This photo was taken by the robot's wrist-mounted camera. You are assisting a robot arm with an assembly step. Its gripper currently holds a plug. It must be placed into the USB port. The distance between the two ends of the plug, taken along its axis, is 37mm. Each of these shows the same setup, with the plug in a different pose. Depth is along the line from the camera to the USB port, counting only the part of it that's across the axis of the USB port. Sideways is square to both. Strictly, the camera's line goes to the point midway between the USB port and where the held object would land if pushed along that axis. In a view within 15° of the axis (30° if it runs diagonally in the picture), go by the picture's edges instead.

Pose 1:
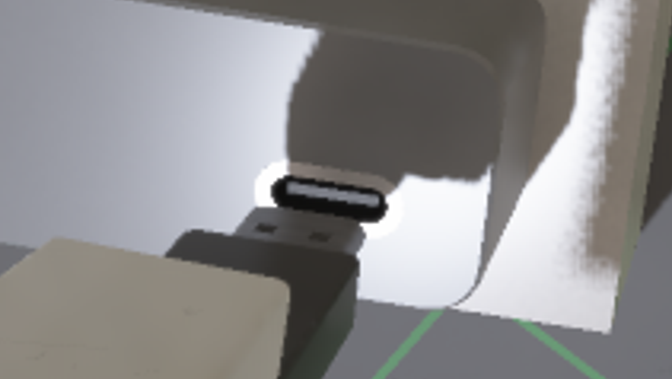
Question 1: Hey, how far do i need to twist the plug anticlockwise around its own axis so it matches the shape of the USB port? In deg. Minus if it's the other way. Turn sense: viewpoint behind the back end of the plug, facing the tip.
0

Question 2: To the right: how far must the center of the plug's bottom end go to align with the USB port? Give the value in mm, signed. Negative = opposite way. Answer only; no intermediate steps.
0.1

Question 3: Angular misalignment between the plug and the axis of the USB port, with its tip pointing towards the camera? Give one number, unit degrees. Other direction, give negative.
0

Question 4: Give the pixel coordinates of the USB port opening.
(329, 199)

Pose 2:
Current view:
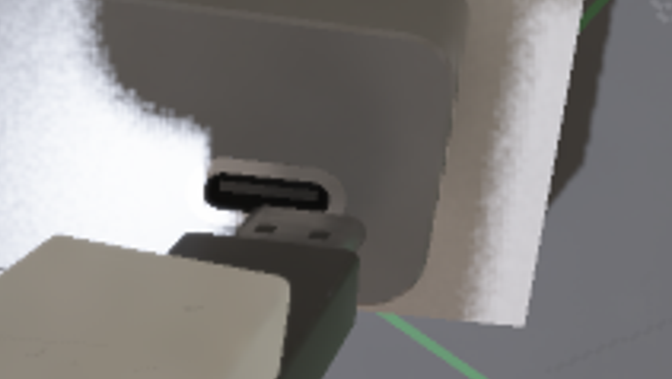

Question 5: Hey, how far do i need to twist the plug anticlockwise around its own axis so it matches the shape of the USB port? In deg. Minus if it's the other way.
-5

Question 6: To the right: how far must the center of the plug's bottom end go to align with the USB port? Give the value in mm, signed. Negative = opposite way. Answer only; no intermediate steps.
-3.4

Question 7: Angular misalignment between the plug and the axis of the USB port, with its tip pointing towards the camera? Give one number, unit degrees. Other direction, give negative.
5

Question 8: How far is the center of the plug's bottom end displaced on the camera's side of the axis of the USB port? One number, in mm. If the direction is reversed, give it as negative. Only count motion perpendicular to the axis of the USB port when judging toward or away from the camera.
-0.3

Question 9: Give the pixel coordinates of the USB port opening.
(266, 195)

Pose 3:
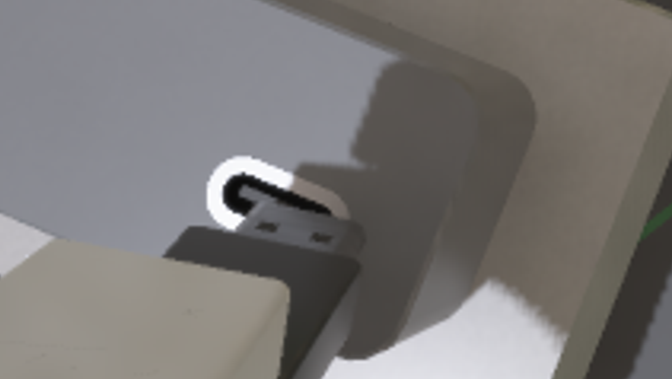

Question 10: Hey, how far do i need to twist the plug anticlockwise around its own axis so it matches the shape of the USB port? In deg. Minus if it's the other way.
-8

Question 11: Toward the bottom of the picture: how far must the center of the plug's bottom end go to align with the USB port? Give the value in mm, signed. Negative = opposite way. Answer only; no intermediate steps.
-1.6

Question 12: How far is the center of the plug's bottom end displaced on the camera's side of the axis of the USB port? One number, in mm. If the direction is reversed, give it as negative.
2.3

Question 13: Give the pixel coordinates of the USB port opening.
(277, 208)

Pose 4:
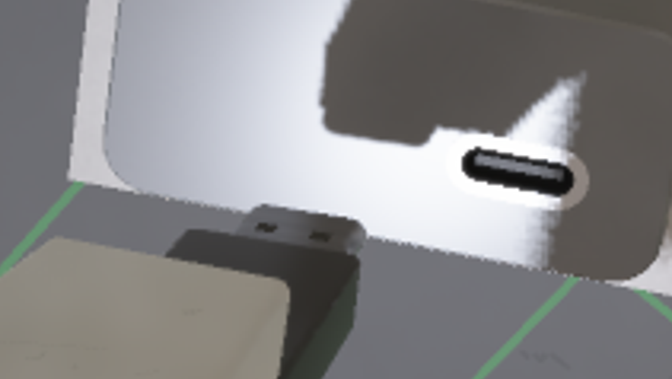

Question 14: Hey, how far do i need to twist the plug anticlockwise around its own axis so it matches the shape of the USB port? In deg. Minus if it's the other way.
-2

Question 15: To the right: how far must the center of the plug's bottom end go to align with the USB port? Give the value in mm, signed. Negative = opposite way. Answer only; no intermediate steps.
10.8

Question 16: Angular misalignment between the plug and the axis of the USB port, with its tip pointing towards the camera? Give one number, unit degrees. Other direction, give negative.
0

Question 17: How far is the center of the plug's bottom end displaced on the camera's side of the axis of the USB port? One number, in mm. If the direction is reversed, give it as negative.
-6.8

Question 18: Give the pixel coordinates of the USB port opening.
(517, 171)

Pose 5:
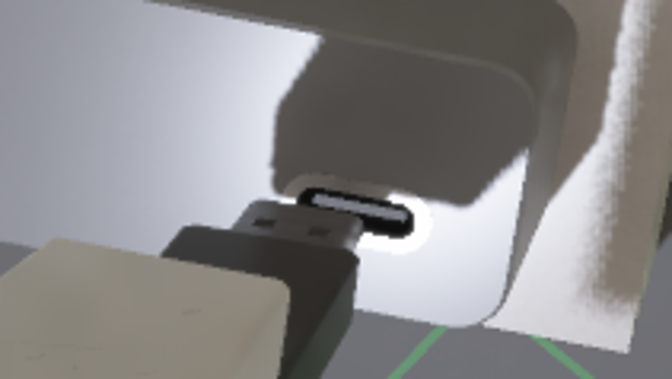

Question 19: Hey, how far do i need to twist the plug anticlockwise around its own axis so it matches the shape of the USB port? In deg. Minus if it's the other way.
-1

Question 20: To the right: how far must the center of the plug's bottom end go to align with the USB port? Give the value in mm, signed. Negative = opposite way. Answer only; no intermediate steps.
2.6

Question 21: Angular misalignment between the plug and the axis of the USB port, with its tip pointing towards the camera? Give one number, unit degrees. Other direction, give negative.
0

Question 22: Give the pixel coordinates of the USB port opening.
(356, 212)

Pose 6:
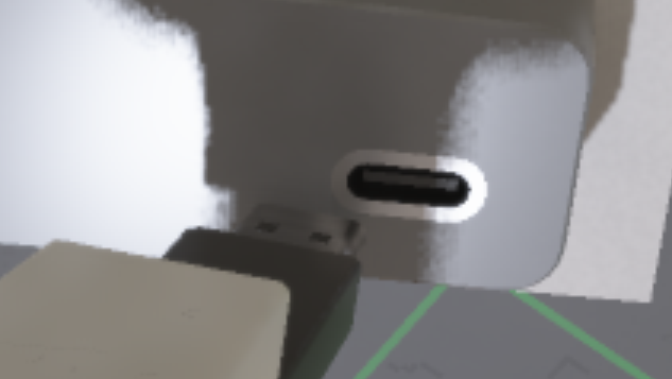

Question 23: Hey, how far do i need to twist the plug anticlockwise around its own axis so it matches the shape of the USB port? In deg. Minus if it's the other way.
1

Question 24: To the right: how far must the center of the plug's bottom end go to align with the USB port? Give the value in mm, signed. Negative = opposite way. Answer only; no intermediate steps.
5.8

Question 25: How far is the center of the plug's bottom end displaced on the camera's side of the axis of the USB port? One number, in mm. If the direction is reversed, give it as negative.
-3.9

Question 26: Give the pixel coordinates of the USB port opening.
(409, 185)

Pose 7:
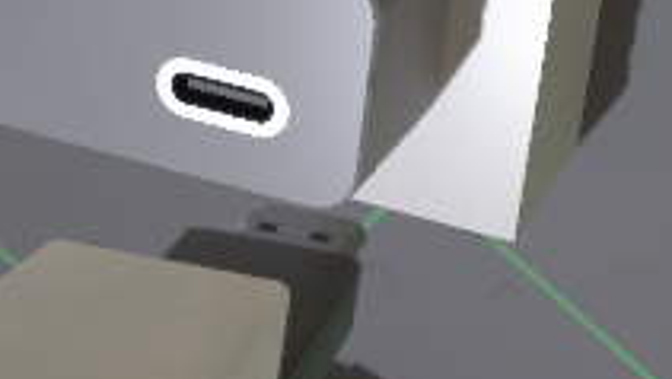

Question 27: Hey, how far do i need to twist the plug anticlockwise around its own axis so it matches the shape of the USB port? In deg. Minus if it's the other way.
0

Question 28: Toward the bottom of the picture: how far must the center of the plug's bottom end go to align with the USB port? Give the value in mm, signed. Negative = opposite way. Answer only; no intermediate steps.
-11.1

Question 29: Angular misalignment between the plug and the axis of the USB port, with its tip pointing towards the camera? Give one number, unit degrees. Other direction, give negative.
-8

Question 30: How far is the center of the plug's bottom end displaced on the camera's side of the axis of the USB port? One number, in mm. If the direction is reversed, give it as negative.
6.4

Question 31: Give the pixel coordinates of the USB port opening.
(222, 97)

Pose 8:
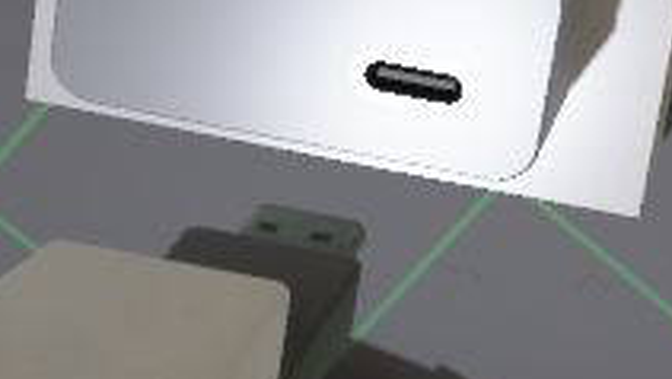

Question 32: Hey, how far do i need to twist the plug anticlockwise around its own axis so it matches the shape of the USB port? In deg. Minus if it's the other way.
0

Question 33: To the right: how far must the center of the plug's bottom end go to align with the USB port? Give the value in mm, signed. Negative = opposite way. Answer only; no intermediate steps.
0.0

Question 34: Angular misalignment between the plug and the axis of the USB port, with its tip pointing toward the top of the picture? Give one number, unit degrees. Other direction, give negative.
0

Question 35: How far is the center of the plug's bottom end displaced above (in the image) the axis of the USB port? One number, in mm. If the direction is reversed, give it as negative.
0.0

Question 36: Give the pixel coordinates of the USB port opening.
(413, 82)
